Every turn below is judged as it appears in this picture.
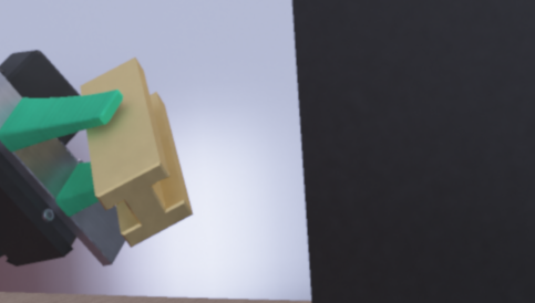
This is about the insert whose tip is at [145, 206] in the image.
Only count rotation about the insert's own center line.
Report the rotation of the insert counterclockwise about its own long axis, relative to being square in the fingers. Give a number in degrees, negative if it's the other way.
-6
